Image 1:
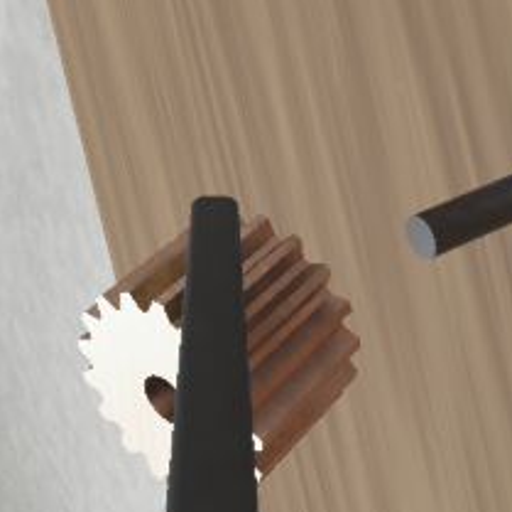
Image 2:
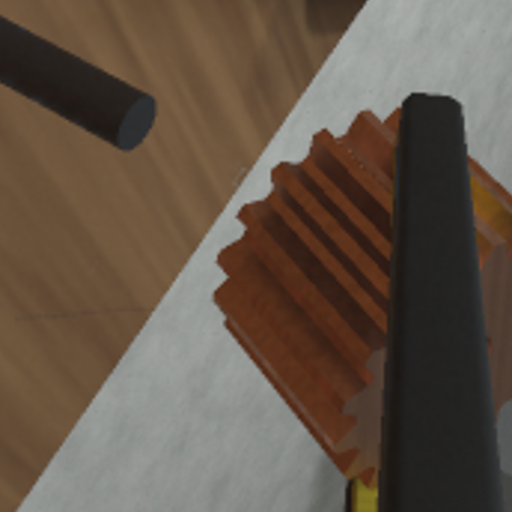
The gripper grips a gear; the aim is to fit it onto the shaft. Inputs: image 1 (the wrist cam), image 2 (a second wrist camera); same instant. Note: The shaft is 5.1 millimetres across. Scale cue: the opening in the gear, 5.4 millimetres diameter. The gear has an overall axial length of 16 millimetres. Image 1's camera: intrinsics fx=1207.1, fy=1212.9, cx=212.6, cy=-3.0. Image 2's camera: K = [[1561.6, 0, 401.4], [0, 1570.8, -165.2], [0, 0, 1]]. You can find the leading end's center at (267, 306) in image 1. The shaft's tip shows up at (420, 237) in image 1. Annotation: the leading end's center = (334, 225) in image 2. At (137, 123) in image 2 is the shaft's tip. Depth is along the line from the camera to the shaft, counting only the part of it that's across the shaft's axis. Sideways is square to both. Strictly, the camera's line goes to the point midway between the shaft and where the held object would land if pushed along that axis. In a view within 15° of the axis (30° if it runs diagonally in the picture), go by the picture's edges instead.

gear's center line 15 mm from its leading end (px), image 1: (173, 392)
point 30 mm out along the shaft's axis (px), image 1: (185, 338)
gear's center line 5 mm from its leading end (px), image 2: (371, 266)
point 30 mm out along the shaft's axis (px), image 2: (437, 287)
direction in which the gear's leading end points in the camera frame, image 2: [-0.60, -0.46, 0.65]
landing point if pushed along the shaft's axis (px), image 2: (137, 118)
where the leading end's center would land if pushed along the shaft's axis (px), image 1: (419, 241)
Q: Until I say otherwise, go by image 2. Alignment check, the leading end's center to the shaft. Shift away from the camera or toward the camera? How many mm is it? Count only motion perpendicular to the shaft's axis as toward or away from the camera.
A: 0 mm
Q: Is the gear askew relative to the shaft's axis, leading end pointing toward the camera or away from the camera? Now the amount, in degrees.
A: away, 14°
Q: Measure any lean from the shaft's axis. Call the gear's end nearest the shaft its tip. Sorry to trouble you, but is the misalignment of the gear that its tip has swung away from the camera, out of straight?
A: Yes
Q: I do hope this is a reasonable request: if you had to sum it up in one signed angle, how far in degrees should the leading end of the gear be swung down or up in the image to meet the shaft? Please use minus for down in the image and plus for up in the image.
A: -15°
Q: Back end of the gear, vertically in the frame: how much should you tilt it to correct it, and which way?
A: 15°, up
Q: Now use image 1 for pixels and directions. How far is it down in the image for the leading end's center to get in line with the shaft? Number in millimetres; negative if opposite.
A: 0
